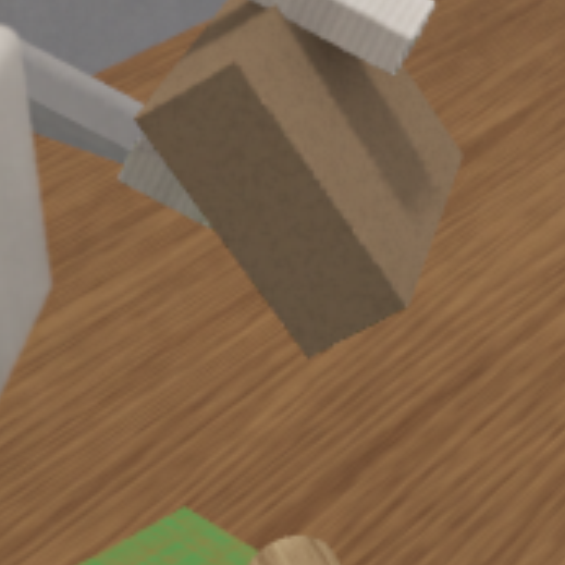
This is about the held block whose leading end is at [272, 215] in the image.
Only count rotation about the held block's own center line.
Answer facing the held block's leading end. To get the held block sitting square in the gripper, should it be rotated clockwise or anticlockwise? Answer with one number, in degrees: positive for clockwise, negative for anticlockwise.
-31
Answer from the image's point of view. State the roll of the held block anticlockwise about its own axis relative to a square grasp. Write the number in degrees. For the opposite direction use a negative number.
-31
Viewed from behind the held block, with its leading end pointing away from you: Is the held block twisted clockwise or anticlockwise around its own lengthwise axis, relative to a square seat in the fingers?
anticlockwise
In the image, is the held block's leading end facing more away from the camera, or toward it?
toward
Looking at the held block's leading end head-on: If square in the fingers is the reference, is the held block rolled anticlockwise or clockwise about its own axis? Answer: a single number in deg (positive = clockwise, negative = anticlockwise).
31
